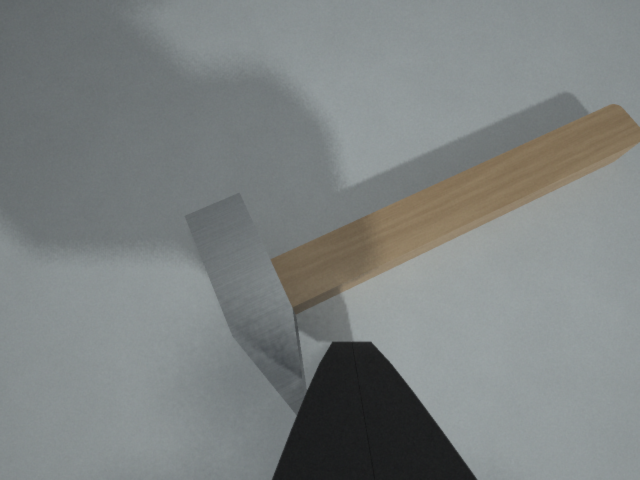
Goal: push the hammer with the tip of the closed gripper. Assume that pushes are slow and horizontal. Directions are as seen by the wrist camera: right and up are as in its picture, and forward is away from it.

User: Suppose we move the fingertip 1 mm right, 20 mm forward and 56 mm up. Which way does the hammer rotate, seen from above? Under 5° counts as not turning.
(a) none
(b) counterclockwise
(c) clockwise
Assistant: b

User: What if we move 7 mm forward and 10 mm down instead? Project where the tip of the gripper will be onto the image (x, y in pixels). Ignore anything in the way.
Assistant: [349, 373]
